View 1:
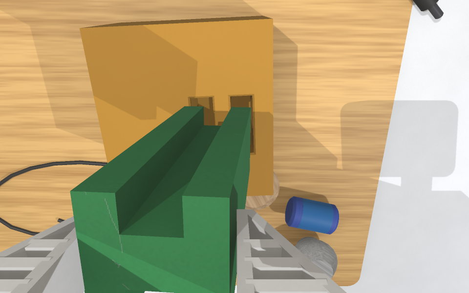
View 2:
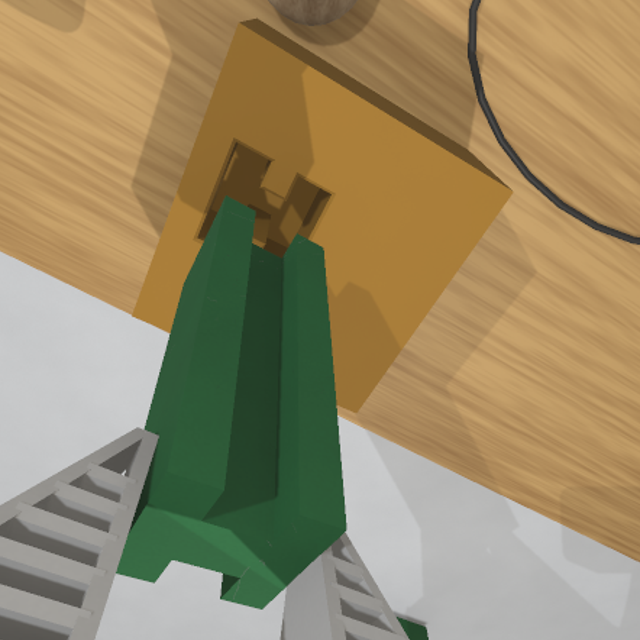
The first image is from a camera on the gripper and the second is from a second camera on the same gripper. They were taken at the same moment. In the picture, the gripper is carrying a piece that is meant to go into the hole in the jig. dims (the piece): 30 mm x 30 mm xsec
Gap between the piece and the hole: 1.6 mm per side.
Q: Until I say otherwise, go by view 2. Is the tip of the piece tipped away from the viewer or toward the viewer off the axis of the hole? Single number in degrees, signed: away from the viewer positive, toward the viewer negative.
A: -7
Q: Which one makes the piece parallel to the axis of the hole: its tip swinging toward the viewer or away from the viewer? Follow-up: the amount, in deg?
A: 7° away
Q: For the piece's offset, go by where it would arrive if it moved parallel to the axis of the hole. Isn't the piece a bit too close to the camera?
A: No
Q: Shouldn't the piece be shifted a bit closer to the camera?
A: Yes
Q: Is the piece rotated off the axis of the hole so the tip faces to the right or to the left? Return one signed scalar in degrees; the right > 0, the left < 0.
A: -3
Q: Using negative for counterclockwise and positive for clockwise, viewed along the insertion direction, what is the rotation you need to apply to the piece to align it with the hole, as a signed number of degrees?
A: -3°
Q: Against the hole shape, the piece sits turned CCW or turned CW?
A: CW
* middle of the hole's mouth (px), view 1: x=222, y=126
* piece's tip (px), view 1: x=217, y=138
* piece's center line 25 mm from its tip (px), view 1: x=209, y=155
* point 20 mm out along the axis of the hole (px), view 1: x=221, y=140
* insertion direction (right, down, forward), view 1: [0.00, -0.38, 0.92]
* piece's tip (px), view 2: x=252, y=265
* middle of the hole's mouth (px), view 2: x=262, y=217
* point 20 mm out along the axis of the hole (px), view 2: x=257, y=238
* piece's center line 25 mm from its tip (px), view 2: x=247, y=314
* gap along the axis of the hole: 30 mm
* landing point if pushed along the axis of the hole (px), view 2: x=260, y=231
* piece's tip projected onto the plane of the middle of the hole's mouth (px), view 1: x=220, y=119
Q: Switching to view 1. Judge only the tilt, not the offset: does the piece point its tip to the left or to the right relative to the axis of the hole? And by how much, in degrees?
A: 6° right
